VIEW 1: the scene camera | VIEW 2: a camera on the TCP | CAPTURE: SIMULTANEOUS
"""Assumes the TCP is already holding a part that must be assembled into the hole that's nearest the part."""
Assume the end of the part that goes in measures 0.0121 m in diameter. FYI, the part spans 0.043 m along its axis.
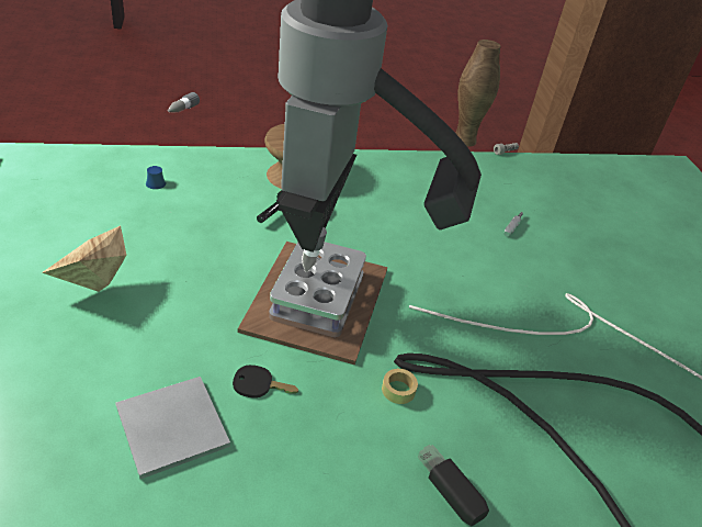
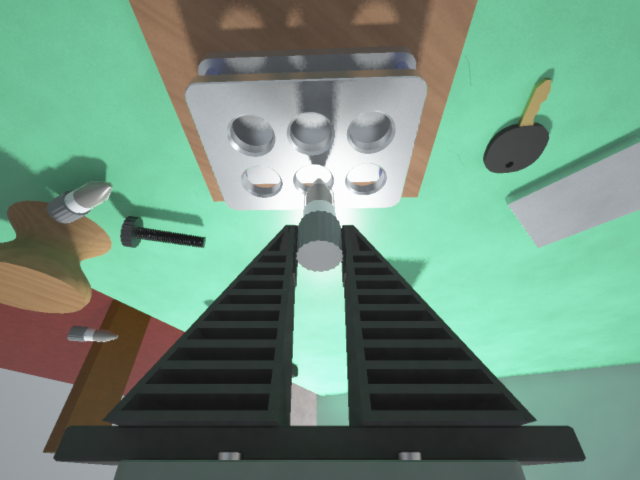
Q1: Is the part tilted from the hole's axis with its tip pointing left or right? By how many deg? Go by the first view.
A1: Left, 7 deg
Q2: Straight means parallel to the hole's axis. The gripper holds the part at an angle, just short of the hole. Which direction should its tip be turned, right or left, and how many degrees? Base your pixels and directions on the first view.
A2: Right, 7 degrees
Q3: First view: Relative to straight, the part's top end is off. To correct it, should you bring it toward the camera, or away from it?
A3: away
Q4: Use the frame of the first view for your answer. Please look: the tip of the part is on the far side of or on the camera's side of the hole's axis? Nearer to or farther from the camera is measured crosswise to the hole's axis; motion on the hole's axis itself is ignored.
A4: Camera's side
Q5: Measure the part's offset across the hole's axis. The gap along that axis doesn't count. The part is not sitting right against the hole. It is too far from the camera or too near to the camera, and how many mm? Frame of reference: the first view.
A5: Too near to the camera, by 3 mm.
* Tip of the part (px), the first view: (306, 271)
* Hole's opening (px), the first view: (305, 270)
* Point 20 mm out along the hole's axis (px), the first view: (306, 251)
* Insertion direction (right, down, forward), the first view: [-0.12, 0.76, 0.64]
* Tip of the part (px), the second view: (319, 180)
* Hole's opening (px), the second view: (313, 181)
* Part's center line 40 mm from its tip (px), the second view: (319, 249)
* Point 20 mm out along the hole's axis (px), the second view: (313, 215)
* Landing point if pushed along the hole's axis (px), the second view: (319, 178)
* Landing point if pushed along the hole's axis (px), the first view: (306, 272)
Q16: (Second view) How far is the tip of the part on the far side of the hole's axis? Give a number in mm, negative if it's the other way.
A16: -2
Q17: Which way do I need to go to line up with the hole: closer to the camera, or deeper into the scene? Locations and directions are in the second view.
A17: Deeper into the scene.
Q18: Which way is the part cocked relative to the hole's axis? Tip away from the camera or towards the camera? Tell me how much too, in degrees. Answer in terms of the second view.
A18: Away, 7 deg
